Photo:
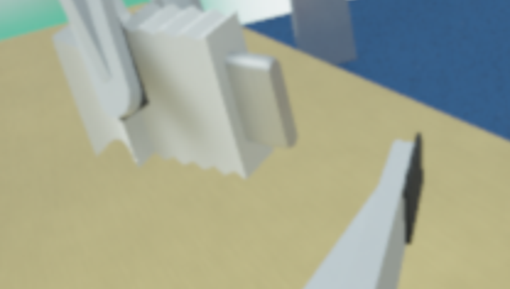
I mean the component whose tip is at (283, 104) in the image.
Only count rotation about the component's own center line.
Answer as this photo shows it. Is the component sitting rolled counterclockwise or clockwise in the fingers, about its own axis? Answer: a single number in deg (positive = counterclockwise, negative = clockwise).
25
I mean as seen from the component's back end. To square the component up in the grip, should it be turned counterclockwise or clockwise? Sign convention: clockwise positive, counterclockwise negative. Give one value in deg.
-25
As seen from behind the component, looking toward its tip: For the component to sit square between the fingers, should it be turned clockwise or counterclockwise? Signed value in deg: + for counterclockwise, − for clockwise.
25
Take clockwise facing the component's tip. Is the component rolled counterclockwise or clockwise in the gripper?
counterclockwise
